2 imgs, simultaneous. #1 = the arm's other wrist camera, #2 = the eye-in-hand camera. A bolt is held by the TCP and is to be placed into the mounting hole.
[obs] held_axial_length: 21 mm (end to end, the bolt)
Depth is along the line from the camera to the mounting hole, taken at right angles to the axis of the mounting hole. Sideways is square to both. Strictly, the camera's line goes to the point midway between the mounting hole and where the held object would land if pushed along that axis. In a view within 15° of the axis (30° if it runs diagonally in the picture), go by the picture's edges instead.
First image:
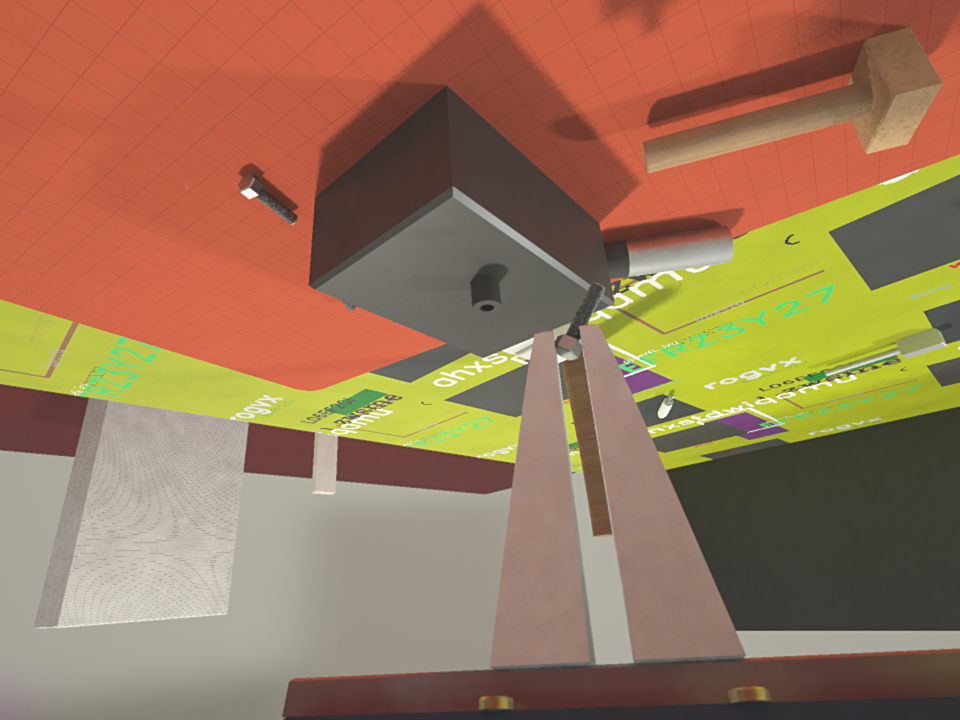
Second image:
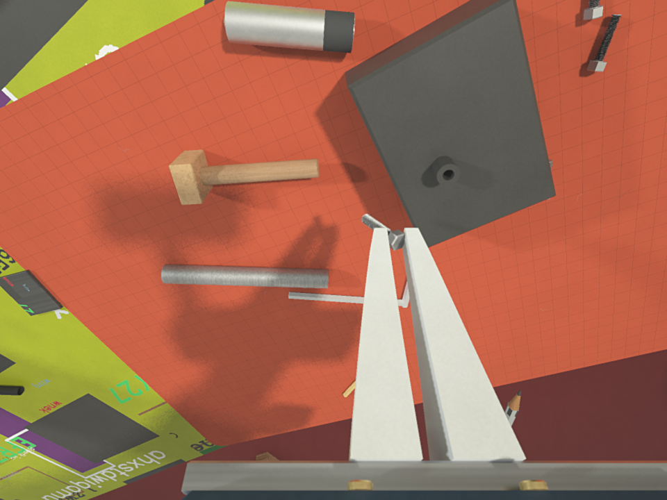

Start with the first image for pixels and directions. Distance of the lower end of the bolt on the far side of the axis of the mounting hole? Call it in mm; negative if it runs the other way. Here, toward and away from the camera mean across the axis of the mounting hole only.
-17
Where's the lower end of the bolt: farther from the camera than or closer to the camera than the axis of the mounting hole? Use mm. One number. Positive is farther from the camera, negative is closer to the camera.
-17
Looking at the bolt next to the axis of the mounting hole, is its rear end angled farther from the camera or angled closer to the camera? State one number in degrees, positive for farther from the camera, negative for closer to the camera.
1
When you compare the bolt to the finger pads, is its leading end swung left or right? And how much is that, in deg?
Right, 32°
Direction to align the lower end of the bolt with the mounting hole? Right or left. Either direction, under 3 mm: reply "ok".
Left
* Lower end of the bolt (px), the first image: (598, 286)
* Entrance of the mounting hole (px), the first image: (486, 308)
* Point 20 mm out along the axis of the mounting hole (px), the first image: (492, 369)
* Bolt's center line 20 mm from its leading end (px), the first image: (565, 351)
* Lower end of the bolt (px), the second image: (365, 218)
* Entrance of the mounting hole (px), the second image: (448, 175)
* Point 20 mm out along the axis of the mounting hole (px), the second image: (463, 197)
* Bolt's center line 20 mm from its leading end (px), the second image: (398, 241)
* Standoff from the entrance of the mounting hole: 8 mm
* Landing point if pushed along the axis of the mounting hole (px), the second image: (363, 209)
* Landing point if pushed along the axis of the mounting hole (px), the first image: (593, 261)
